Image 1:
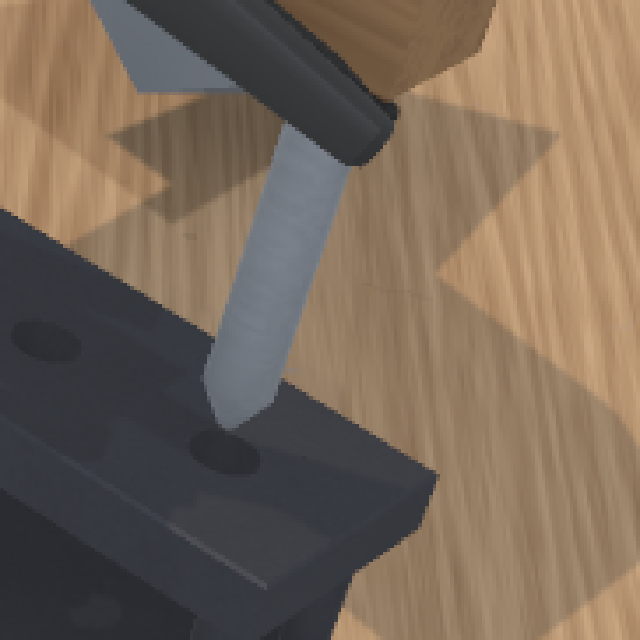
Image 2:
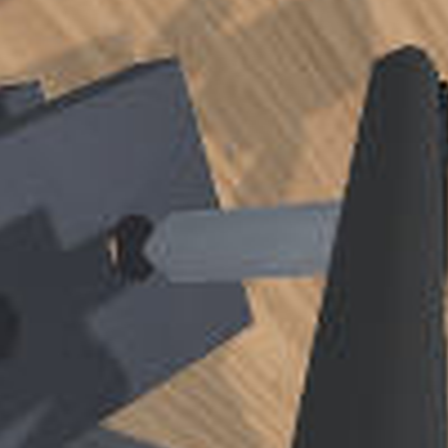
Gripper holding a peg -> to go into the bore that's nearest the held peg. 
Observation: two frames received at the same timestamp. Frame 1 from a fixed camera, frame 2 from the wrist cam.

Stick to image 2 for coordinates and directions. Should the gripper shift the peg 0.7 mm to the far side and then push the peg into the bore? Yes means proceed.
Yes. It's already straight, so go ahead.
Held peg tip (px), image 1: [226, 423]
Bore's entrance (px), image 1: [225, 453]
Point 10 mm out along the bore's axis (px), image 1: [253, 367]
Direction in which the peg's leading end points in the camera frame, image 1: [-0.28, 0.87, 0.41]
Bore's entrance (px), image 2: [135, 247]
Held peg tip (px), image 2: [150, 249]
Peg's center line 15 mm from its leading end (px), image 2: [255, 242]
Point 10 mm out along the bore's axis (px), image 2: [203, 243]
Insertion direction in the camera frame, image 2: [-0.84, 0.09, 0.54]
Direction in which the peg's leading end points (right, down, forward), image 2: [-0.83, 0.09, 0.55]
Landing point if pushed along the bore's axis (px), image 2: [130, 250]
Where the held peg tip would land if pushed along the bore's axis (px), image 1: [218, 449]
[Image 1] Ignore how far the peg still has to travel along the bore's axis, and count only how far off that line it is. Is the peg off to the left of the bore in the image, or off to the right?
It's off to the left.
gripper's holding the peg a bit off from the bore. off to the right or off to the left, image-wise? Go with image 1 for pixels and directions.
to the left
